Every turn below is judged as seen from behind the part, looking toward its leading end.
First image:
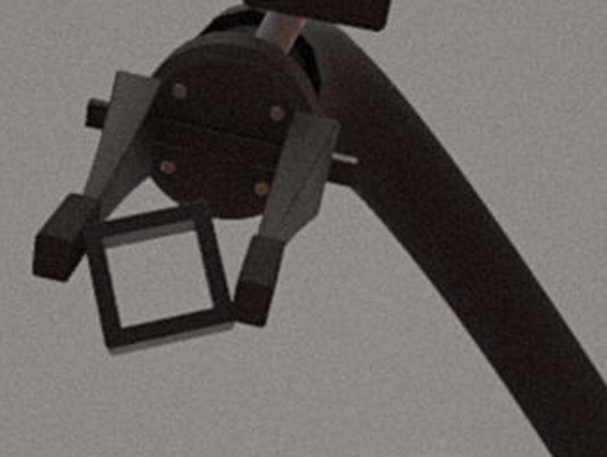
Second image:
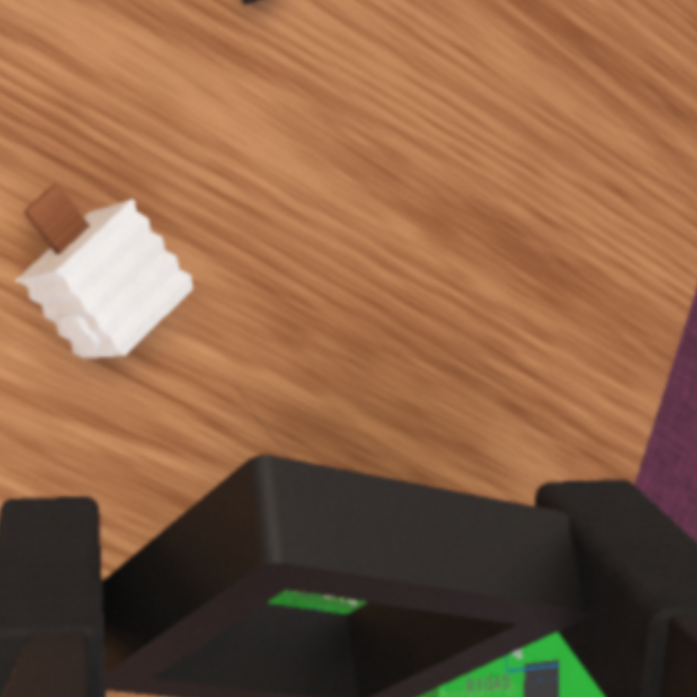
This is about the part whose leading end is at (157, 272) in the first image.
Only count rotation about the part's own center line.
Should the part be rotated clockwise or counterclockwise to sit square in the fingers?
counterclockwise
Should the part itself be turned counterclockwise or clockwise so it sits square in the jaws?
counterclockwise
